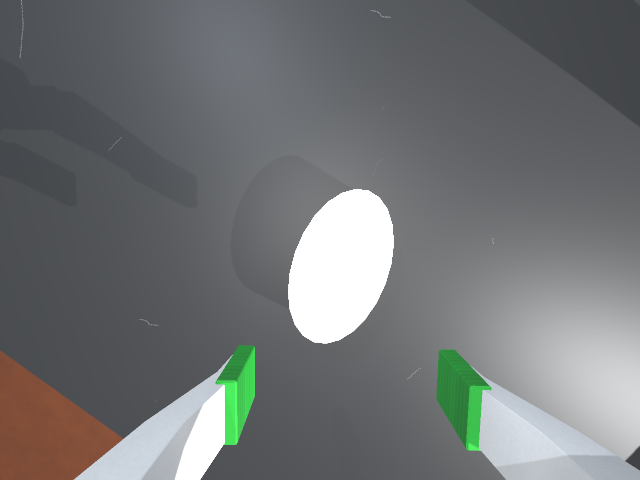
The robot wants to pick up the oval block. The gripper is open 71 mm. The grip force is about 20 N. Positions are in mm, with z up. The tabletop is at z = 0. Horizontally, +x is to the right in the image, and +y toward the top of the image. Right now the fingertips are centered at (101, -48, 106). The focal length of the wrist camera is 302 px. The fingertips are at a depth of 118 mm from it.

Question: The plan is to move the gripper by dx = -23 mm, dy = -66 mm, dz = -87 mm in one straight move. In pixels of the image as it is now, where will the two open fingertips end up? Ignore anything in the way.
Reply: (251, 397) and (353, 399)

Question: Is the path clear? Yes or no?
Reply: Yes

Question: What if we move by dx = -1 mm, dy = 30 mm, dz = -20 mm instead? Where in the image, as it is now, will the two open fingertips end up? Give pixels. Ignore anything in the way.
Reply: (261, 284) and (420, 287)

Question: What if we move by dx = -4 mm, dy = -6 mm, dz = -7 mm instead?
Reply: (250, 375) and (421, 379)

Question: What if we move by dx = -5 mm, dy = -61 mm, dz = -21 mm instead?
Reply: (257, 469) and (406, 473)

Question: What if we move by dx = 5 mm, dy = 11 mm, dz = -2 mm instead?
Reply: (267, 341) and (448, 344)
